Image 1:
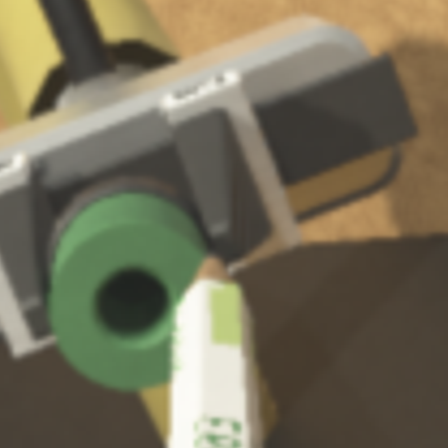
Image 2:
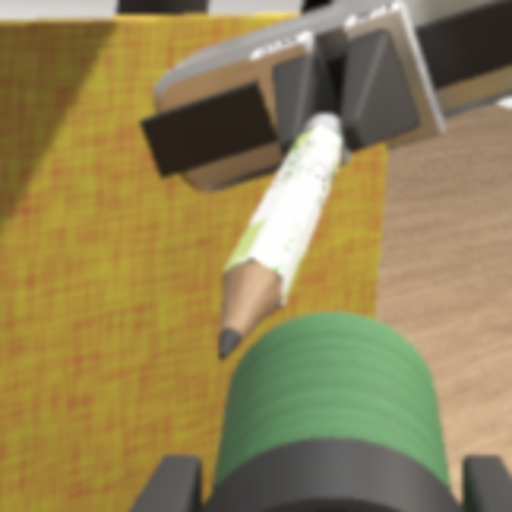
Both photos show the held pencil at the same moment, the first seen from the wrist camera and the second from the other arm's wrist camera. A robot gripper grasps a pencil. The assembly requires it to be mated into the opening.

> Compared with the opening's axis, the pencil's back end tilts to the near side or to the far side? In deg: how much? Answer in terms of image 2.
6° to the far side
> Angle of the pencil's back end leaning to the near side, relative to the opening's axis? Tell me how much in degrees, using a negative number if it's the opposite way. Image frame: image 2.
-6
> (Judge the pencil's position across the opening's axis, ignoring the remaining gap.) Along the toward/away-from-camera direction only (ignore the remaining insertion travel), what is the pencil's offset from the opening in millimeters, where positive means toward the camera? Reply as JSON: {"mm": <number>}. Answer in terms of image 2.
{"mm": 3.2}
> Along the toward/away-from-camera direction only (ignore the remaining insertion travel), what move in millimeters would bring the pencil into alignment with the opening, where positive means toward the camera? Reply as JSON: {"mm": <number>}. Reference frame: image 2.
{"mm": -3.2}
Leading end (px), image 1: (212, 254)
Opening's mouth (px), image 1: (135, 307)
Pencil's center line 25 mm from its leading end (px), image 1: (213, 313)
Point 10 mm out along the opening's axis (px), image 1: (136, 322)
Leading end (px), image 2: (221, 356)
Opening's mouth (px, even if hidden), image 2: (331, 407)
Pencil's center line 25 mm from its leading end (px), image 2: (253, 288)
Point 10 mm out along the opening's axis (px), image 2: (331, 366)
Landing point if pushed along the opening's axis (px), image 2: (217, 376)
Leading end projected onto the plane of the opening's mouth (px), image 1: (210, 248)
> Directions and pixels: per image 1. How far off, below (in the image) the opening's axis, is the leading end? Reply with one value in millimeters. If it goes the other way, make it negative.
-9.6
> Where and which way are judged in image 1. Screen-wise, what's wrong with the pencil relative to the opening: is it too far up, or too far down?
It's too far up on the screen.
